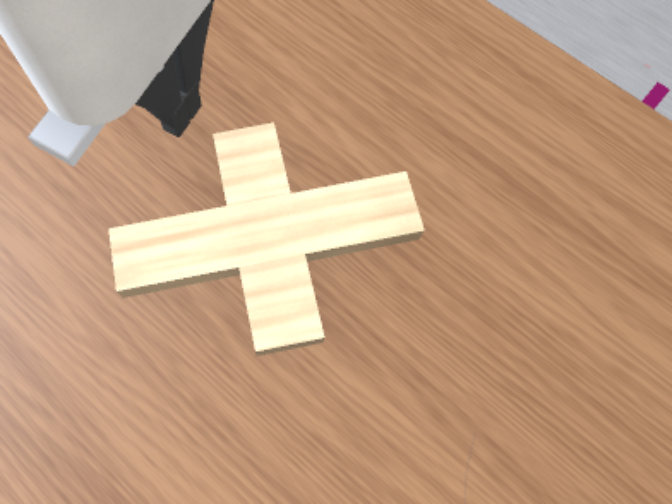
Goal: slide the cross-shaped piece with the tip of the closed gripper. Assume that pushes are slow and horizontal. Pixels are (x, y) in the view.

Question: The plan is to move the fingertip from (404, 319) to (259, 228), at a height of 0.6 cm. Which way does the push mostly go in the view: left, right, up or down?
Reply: left

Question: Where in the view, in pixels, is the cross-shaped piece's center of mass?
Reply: (265, 234)

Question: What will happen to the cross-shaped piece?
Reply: It slides along with almost no turn.
